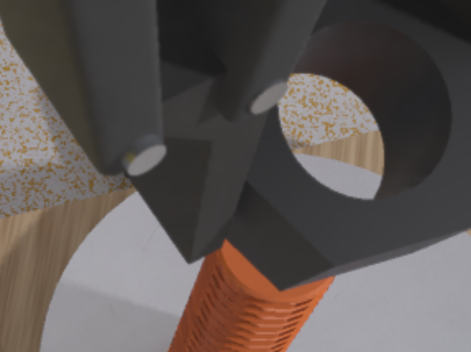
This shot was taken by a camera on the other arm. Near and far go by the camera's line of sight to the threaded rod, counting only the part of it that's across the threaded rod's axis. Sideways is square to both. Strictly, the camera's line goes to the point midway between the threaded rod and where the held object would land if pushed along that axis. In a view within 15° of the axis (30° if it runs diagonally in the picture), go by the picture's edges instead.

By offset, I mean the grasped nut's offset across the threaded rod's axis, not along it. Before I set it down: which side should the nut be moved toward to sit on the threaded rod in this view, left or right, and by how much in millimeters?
Right, 3 millimeters
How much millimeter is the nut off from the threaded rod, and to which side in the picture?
3 mm to the left
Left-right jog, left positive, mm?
-3 mm
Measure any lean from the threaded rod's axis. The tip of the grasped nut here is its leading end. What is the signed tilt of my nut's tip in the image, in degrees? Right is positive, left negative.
-13°
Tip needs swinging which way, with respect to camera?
Toward the camera.
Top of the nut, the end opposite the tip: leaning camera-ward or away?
Camera-ward
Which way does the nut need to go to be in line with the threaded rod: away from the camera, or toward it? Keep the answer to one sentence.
It needs to go away from the camera.
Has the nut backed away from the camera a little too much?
No
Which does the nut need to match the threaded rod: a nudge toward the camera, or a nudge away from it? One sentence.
It needs a nudge away from the camera.
